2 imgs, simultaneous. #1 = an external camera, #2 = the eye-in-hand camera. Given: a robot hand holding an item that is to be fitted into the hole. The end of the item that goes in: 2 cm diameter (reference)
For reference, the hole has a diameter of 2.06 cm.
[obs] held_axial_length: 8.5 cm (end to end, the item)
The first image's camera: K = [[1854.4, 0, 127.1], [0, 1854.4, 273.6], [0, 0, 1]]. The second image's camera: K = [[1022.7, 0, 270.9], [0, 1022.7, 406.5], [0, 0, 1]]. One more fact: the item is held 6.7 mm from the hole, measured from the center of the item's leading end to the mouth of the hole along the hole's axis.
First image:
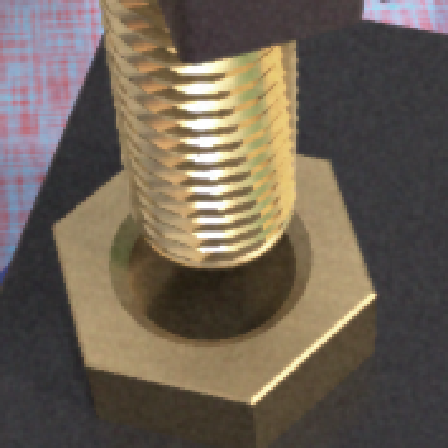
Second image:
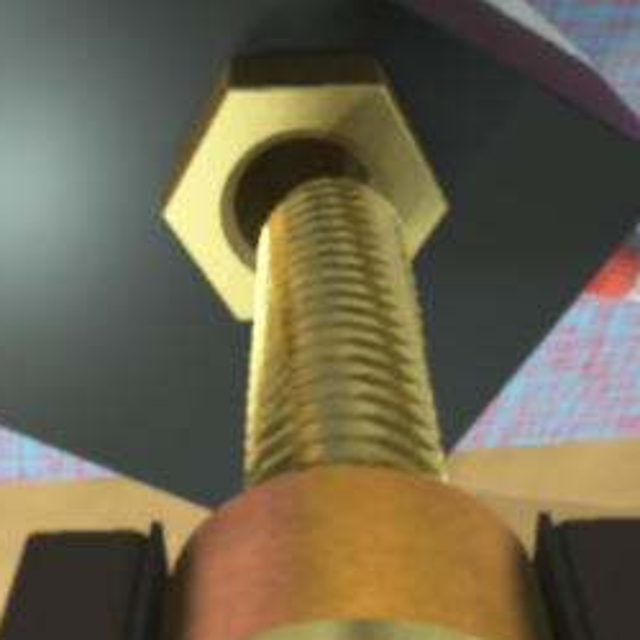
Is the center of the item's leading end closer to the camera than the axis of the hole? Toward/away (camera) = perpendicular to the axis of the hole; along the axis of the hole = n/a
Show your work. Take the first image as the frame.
The first image: tip at (213, 201), hole at (210, 258)
The second image: tip at (333, 242), hole at (305, 211)
Let g be the gap along the axis, d the offset away from the first image's camera, and s the offset to the right in the first image
s ≈ 1.1 mm
In the first image it looks 6.7 mm out along the axis: 0.54 g + 0.84 d = 6.7
In the second image it looks 3.3 mm across the axis (right is positive): 0.97 d - 0.25 s = 3.3
Solving: g = 6.7 mm, d = 3.7 mm
Answer: no

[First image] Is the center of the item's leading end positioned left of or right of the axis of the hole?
right

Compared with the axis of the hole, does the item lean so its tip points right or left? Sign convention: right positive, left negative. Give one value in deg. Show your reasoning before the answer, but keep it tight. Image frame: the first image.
Tip at (213, 201)
20 mm back along its center line: (205, 104)
If it were straight, that would be at (201, 98)
The difference has a component of 2.9 px right
At about 9.15 px/mm, that's 2.9 / 9.15 = 0.3 mm
Its back end leans asin(0.3 / 20) = 1° that way, so its tip points left
Answer: -1

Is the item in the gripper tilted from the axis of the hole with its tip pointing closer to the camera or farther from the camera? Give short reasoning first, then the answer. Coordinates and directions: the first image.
If it were straight, the item would be seen about 35° from end-on
It's seen about 32° from end-on
Its back end leans 35 - 32 = 3° closer to the camera, so its tip points farther from the camera
Answer: farther

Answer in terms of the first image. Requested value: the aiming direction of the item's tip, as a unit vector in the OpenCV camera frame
[0.08, 0.49, 0.87]

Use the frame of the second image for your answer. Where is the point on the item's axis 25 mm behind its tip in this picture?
(337, 340)

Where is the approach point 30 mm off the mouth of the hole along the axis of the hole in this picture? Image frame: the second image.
(317, 319)

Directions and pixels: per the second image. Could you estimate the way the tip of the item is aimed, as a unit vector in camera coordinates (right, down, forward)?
[0.03, -0.59, 0.81]

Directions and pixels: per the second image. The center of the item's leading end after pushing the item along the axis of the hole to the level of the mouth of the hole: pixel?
(329, 221)

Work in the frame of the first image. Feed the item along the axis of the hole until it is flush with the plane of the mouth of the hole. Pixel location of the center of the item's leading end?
(216, 232)

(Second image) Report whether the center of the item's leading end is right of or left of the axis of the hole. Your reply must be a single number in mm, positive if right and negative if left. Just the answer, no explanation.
3.3

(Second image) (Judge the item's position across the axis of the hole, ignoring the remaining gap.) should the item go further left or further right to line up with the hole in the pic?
further left
